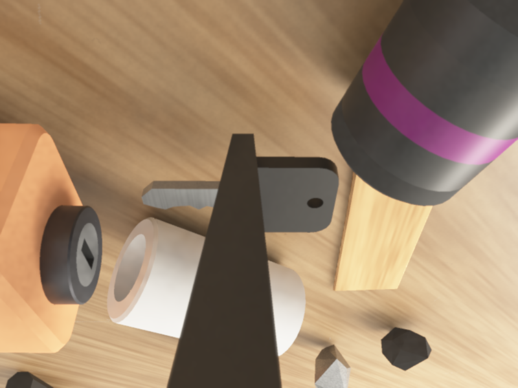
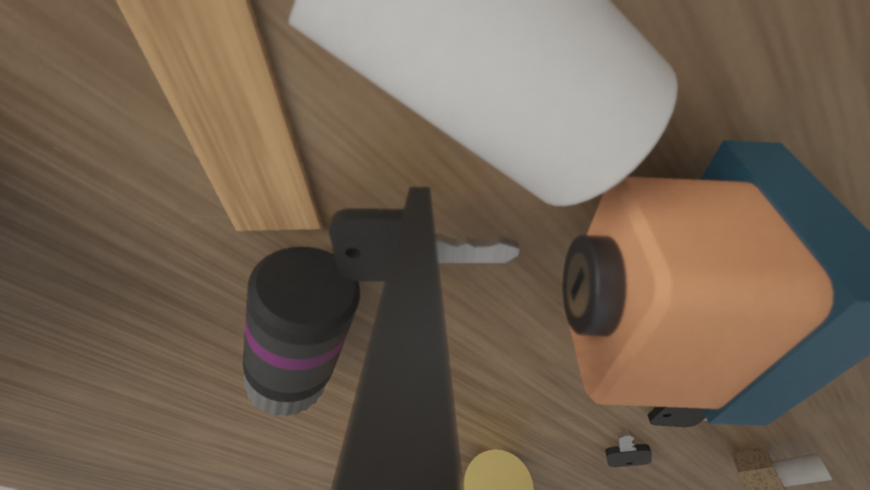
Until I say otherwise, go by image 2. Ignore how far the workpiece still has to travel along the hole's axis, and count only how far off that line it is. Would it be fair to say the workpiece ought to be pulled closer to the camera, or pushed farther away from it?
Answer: pulled
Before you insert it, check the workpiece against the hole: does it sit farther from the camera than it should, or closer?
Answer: Farther
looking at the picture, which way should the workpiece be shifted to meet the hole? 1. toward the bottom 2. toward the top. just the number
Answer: 1
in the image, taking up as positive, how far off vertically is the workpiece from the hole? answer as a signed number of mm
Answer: +8.0 mm
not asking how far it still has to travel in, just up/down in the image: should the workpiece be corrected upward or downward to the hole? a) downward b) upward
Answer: a
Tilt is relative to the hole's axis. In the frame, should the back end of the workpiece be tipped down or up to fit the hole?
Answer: up
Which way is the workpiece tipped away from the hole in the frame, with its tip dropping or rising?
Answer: rising
